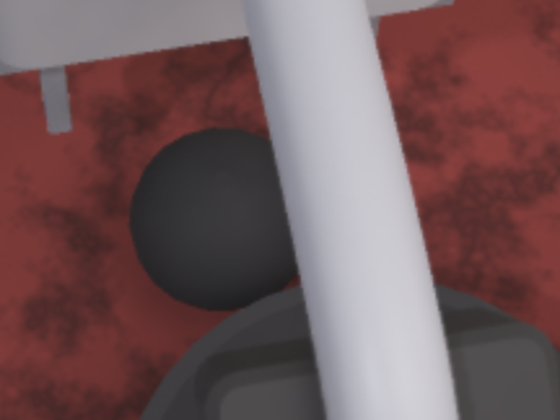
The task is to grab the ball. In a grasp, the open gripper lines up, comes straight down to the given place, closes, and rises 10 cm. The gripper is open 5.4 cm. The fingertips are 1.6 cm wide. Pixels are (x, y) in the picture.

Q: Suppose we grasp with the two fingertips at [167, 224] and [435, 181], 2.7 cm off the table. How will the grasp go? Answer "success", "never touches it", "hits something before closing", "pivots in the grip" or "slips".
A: hits something before closing
